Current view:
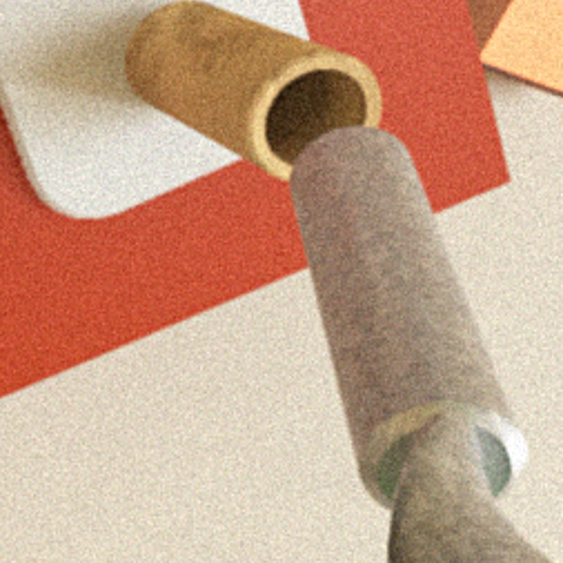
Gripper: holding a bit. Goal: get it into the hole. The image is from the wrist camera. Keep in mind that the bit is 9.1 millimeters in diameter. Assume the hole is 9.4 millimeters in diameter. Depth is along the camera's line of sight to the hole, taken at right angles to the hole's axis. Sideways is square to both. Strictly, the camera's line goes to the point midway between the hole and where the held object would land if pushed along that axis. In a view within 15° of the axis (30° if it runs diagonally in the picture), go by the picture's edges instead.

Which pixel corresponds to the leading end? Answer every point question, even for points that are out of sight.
(348, 172)

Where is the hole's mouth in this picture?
(315, 118)

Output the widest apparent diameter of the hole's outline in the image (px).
111 px

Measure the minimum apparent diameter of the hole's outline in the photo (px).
90 px

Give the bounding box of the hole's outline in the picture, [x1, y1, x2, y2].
[264, 68, 367, 167]

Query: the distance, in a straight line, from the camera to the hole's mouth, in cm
16.6 cm

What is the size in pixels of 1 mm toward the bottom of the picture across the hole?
11.6

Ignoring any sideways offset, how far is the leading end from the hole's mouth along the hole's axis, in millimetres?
16.0 mm

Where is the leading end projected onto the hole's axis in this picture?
(404, 160)

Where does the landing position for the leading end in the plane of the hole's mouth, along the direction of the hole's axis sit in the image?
(265, 129)

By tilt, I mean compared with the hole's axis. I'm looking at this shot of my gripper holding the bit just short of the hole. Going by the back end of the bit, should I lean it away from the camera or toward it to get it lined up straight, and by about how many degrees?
Away from the camera, 11°

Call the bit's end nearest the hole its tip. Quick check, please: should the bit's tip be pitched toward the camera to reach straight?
Yes

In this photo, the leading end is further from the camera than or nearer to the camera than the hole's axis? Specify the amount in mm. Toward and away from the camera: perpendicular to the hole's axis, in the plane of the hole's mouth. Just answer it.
Nearer, 3.6 mm

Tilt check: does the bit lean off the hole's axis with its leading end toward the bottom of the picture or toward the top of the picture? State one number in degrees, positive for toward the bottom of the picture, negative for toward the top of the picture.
-17

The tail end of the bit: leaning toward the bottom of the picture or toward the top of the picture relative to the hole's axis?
Down
